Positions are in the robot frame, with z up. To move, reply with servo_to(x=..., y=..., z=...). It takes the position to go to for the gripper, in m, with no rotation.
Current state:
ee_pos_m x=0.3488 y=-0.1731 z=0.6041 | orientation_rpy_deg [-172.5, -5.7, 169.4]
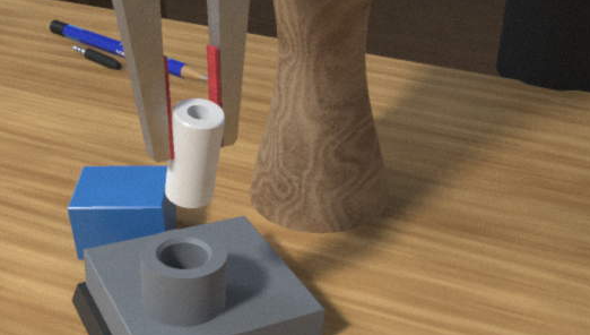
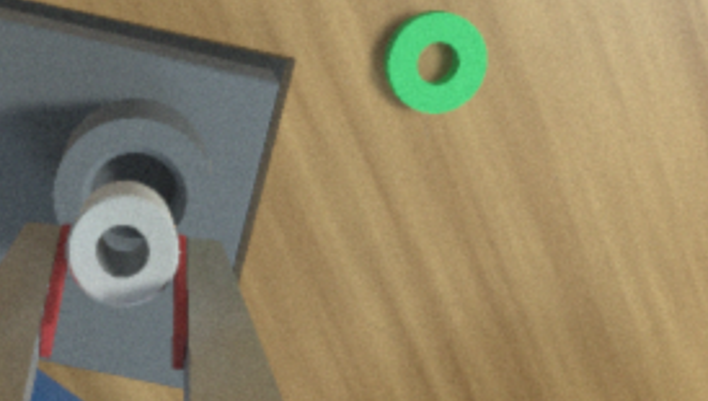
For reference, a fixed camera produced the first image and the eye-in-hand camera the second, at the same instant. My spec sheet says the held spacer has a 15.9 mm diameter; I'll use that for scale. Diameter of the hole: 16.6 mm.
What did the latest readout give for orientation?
[-172.5, -5.7, 169.4]
